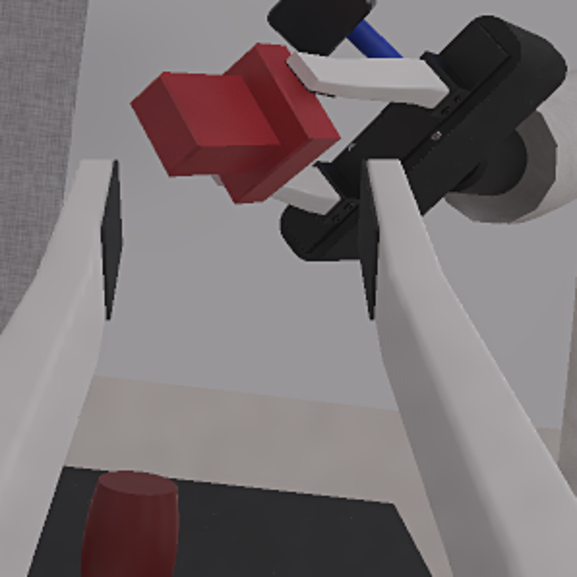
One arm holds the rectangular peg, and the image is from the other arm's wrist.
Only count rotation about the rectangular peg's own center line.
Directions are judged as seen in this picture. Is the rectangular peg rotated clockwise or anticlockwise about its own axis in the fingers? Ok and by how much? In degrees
clockwise, 8 degrees
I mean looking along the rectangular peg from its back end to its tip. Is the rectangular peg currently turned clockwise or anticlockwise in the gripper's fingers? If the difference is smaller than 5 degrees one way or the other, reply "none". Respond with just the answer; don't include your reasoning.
anticlockwise
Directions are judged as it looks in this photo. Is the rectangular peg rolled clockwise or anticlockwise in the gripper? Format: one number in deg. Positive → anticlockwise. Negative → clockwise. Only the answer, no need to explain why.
-8
